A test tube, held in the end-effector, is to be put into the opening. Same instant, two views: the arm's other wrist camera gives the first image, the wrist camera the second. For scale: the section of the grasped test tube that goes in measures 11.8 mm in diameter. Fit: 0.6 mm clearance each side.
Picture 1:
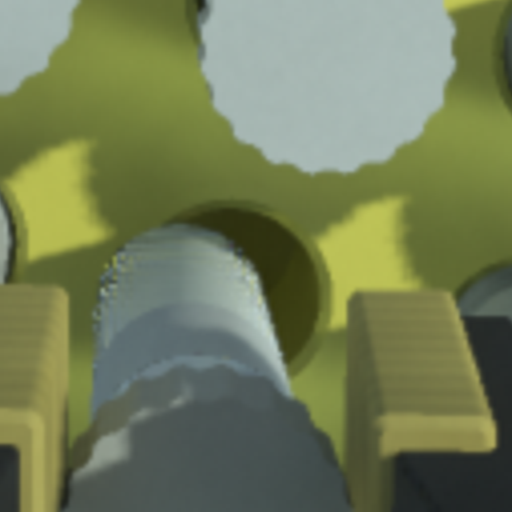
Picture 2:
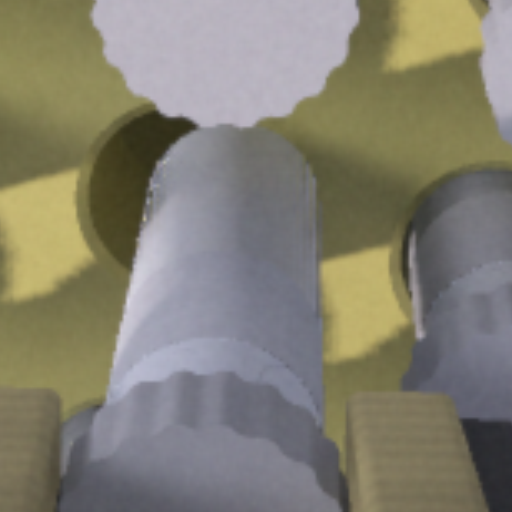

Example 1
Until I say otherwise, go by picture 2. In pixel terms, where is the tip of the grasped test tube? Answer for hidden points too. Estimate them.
(234, 200)
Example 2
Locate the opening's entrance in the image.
(180, 201)
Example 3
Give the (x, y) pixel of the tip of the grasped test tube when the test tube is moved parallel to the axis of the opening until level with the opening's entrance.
(234, 199)
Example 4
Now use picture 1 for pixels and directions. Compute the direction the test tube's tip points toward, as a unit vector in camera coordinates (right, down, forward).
[0.01, -0.10, 1.00]
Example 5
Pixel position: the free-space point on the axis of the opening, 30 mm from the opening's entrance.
(255, 409)
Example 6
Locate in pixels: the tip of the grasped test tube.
(178, 303)
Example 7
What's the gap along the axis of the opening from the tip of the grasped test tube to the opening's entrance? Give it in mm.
0.2 mm
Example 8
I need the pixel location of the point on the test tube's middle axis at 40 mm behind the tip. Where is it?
(197, 456)
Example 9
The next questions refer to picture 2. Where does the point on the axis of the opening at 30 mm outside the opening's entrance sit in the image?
(153, 363)
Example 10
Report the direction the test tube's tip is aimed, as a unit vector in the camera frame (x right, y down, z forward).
[0.09, -0.28, 0.96]
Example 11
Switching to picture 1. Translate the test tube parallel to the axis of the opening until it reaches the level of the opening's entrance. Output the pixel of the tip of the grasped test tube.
(178, 302)
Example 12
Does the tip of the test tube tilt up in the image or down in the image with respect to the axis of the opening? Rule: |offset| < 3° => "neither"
neither
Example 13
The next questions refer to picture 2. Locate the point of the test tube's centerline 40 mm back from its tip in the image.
(212, 436)
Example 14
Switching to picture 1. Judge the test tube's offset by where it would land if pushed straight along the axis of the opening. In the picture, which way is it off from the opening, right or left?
left
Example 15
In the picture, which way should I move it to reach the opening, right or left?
right
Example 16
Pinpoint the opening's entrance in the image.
(230, 299)
